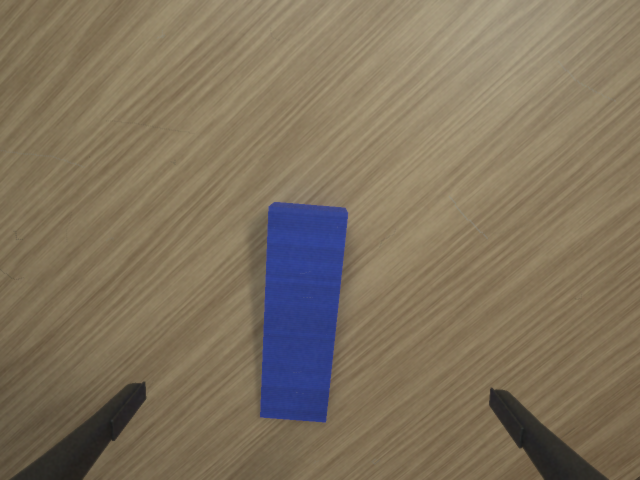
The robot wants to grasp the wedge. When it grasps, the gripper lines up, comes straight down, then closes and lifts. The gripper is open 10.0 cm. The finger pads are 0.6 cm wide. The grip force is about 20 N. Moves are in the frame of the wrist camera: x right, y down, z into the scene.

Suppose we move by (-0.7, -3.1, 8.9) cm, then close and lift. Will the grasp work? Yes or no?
Yes

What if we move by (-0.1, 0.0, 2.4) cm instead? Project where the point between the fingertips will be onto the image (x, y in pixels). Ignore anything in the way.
(315, 369)

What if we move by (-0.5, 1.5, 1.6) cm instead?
(302, 423)

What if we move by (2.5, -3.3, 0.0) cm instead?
(402, 278)

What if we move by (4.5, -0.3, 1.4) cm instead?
(457, 367)

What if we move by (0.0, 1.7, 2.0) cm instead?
(318, 424)

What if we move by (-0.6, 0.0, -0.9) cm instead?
(294, 404)

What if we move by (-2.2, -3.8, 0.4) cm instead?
(243, 263)
